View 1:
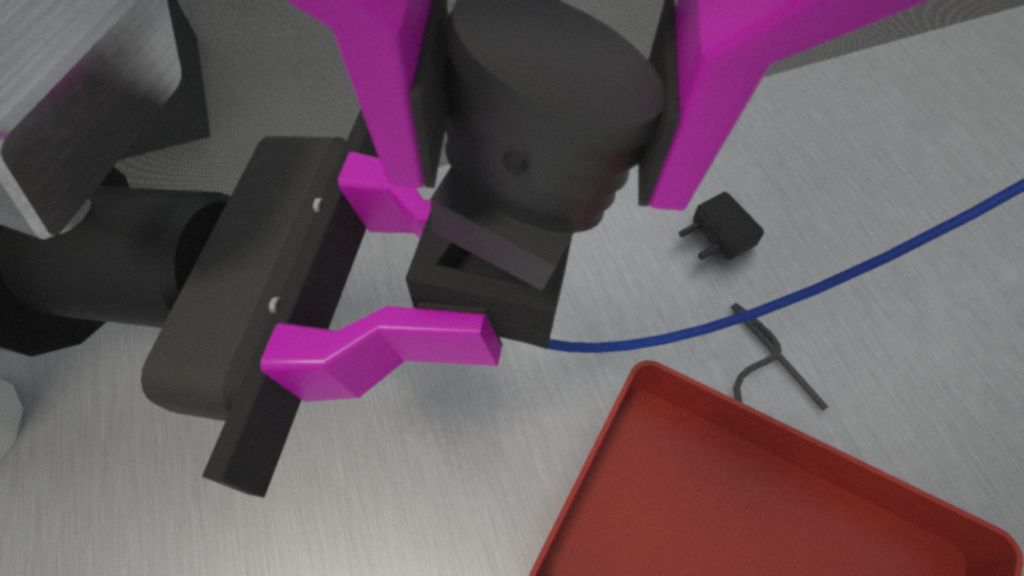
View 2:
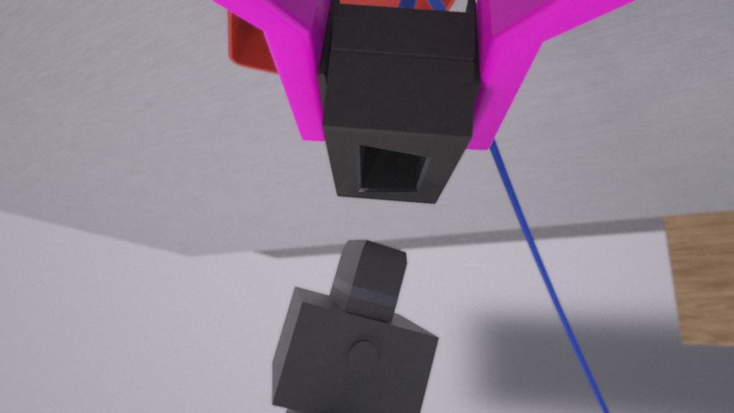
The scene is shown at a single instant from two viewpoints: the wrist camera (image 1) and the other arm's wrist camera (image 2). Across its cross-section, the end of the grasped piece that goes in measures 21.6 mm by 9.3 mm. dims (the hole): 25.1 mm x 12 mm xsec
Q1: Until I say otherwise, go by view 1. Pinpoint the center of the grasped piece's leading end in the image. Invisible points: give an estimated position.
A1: (509, 233)
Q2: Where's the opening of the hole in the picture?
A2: (491, 253)
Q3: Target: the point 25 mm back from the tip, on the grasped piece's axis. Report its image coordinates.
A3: (522, 188)
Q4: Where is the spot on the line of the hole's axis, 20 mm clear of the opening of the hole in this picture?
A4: (490, 206)
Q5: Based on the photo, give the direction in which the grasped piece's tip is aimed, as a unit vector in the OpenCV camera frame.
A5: [-0.10, 0.26, 0.96]
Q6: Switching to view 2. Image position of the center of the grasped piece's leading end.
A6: (376, 245)
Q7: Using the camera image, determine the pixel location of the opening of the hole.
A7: (390, 174)
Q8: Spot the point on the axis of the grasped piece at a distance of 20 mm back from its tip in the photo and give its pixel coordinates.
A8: (348, 345)
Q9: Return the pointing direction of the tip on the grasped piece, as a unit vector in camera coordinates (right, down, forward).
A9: [0.27, -0.95, 0.13]
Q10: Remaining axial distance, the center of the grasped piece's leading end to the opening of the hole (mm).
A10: 13.5 mm
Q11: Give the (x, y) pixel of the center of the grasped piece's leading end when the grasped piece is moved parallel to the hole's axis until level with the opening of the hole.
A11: (381, 181)
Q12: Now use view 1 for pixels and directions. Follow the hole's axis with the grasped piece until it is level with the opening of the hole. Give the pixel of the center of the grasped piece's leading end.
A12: (508, 263)
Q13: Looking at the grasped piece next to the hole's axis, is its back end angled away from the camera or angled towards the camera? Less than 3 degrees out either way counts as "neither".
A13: towards
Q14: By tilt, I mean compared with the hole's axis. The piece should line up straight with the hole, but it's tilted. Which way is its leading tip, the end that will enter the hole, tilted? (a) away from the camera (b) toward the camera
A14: a
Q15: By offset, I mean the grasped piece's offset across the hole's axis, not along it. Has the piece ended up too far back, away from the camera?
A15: No
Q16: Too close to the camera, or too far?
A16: Too close.
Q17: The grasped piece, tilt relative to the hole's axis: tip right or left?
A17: left
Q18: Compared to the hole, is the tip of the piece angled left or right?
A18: Left.
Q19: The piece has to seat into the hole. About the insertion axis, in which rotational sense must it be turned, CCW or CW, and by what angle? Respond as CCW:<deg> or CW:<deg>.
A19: CCW:14
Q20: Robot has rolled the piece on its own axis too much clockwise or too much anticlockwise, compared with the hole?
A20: clockwise
